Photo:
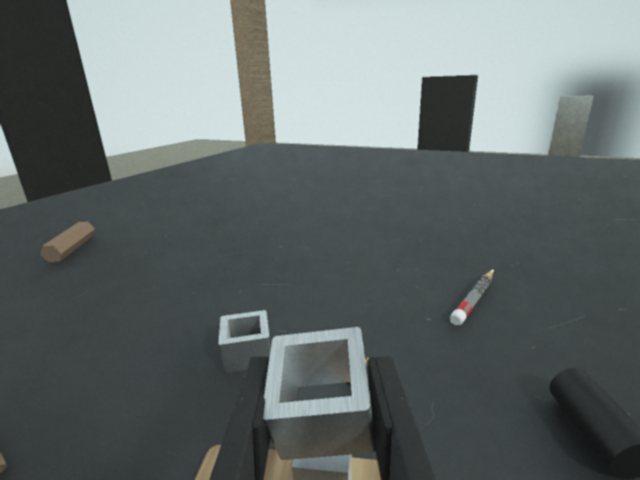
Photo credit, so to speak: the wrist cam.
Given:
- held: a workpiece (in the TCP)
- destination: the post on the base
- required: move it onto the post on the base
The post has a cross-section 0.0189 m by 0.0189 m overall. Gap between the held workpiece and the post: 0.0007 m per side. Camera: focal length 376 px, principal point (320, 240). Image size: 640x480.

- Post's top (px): (323, 444)
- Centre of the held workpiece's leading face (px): (326, 411)
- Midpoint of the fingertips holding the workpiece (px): (321, 380)
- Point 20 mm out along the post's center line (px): (321, 401)
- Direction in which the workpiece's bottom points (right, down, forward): [0.16, 0.83, 0.54]
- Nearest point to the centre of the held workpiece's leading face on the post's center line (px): (321, 403)
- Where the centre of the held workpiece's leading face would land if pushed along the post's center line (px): (328, 452)

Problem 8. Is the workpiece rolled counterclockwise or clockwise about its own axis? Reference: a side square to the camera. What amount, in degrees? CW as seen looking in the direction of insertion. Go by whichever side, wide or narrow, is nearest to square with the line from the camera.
13° clockwise

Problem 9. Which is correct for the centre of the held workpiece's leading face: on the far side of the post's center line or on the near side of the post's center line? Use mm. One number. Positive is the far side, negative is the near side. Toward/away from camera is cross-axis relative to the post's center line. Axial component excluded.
-3.2

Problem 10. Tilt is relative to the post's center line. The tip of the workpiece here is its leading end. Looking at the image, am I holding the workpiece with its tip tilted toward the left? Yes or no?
No

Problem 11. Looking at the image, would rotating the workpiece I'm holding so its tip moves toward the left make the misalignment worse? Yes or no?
No

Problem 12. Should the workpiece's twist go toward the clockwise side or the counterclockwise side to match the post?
clockwise

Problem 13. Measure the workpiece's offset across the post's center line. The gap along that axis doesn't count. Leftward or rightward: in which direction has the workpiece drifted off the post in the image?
Rightward

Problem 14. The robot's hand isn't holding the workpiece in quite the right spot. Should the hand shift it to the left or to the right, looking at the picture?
It should shift it to the left.

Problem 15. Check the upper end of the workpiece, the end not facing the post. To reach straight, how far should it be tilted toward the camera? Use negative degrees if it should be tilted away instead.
-10°

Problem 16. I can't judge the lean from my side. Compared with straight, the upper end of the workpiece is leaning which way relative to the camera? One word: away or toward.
toward
